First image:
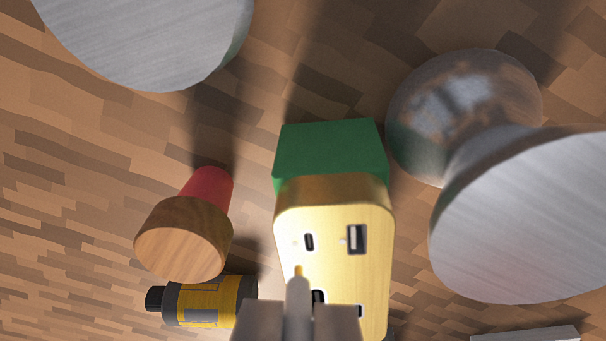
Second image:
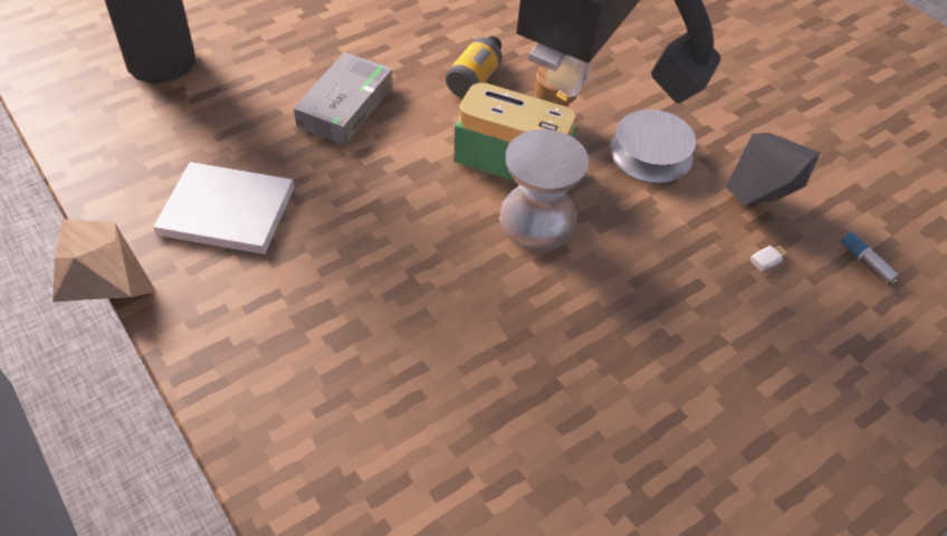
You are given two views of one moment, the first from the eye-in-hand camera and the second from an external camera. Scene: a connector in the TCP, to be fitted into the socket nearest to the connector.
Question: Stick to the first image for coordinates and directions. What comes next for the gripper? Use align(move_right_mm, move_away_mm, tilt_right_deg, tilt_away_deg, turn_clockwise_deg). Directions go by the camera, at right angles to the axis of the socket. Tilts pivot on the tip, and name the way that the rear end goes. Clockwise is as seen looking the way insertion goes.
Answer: align(2.7, 2.3, -2, 13, -8)
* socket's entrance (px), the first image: (309, 242)
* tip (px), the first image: (298, 276)
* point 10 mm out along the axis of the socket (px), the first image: (308, 270)
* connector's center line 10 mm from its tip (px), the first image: (297, 306)
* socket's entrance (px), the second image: (554, 113)
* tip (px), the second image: (561, 97)
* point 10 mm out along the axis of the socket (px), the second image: (556, 102)
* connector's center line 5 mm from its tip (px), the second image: (564, 92)
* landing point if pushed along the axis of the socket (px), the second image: (559, 112)
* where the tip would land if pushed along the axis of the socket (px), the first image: (300, 236)
